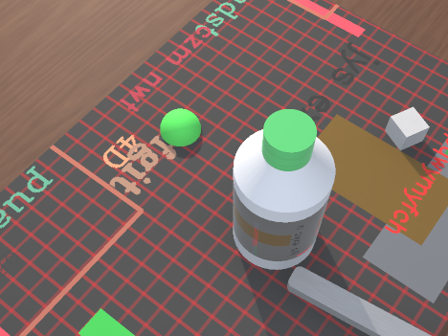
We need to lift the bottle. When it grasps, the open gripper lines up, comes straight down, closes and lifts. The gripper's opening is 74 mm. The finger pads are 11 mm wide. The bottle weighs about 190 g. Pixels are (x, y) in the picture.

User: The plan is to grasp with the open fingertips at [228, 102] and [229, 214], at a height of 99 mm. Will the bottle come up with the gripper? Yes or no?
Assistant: No
